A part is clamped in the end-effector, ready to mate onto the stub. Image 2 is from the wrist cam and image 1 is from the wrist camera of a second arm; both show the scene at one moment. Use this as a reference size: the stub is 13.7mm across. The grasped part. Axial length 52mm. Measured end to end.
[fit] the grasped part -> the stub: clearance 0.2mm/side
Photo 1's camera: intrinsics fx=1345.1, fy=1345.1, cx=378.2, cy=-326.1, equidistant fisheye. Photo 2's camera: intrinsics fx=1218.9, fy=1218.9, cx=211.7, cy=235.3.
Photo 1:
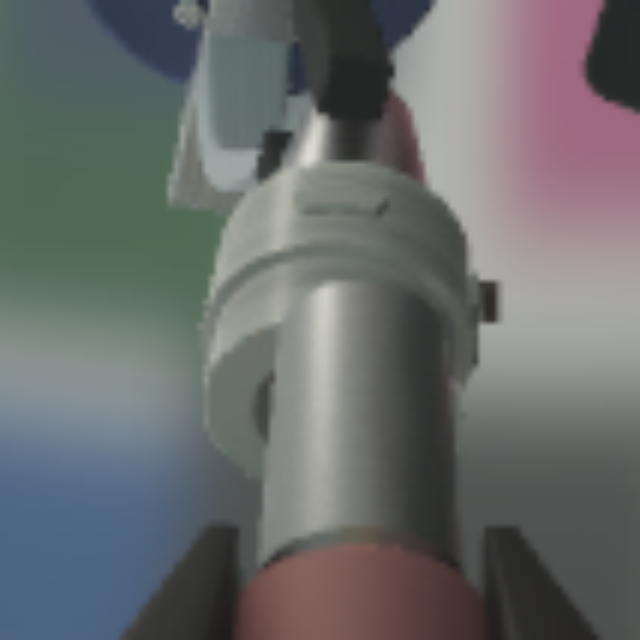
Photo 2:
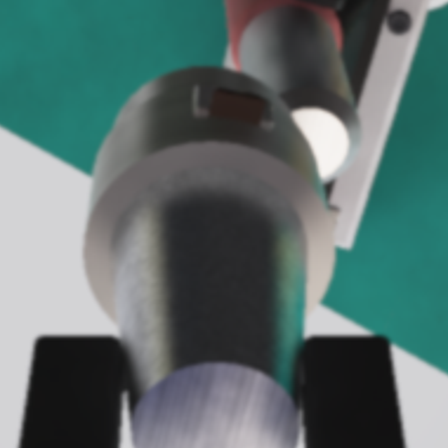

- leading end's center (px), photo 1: (331, 415)
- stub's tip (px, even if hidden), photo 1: (362, 329)
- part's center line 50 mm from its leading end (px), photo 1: (356, 136)
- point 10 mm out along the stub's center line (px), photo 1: (362, 258)
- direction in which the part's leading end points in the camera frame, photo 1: [-0.03, 0.19, -0.98]
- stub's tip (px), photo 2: (307, 145)
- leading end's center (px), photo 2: (205, 155)
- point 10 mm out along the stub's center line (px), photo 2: (315, 186)
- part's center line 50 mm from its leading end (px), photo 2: (214, 417)
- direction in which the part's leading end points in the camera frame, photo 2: [-0.02, -0.49, 0.87]
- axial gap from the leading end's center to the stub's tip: 2 mm
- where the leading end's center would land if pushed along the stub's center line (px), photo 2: (204, 147)
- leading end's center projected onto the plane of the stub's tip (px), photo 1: (330, 430)
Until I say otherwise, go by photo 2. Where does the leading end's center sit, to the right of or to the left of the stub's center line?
left
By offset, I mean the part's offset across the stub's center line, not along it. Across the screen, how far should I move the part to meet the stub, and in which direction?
12 mm to the right
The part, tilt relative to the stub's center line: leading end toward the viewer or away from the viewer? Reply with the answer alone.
away
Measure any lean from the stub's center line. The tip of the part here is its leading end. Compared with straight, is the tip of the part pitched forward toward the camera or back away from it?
The tip is pitched back away from the camera.
